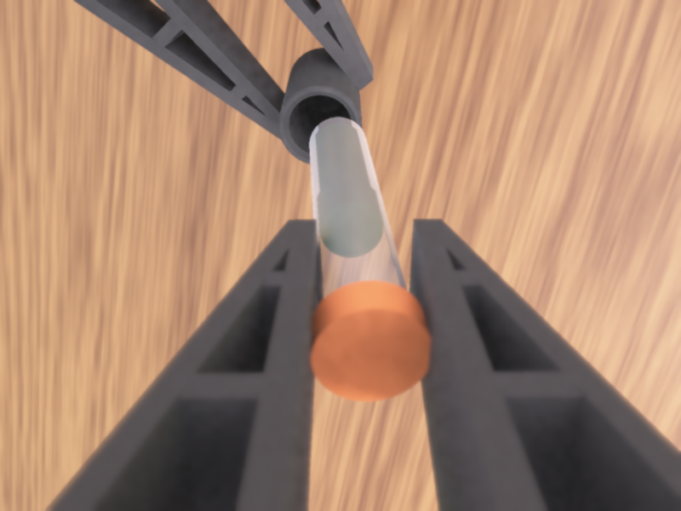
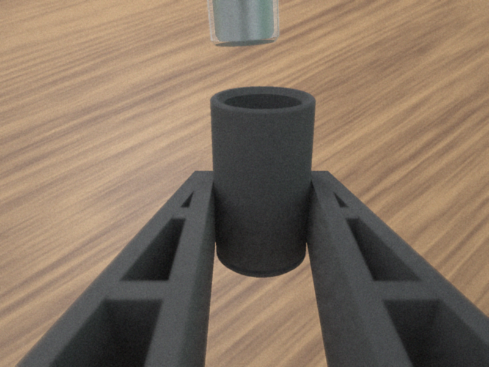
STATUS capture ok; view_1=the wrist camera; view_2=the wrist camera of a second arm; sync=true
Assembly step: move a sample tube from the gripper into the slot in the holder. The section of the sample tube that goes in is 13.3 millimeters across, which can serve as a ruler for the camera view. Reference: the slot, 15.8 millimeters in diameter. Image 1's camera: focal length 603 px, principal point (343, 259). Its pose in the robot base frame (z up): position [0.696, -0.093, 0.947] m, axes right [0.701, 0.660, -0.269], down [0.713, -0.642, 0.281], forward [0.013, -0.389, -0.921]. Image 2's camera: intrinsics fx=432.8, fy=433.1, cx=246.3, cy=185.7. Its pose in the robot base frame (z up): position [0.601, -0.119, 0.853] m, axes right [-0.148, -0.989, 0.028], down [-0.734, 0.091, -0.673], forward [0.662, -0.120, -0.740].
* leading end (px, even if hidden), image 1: (337, 143)
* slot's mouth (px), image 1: (320, 127)
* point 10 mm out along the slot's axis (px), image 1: (318, 143)
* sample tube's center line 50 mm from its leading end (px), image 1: (356, 256)
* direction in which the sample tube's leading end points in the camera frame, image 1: [-0.07, -0.54, 0.84]
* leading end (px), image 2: (245, 43)
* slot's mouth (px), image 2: (262, 97)
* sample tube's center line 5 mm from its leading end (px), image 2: (243, 15)
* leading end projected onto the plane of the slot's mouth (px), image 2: (245, 93)
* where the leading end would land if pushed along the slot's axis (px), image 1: (337, 127)

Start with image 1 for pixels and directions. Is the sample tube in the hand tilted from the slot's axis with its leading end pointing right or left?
left

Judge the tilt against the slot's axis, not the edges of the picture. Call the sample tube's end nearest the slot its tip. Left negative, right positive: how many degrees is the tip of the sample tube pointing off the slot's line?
-4°

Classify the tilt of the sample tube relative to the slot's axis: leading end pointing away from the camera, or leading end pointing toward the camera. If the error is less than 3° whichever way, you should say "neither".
neither

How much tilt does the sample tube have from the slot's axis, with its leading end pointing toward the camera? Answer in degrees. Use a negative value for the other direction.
-1

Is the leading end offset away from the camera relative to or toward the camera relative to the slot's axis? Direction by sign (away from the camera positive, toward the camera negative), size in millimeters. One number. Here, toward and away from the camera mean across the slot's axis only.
-0.3
